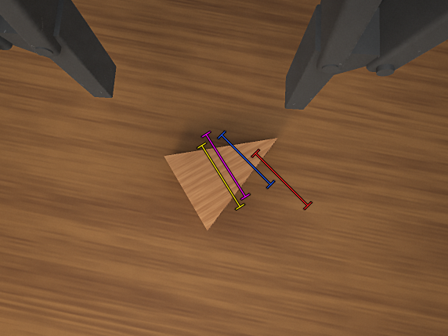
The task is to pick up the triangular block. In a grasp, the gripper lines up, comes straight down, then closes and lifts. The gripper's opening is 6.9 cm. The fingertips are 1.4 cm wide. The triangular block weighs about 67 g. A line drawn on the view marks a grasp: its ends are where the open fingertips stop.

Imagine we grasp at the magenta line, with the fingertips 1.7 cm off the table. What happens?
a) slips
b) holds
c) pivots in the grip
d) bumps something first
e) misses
b
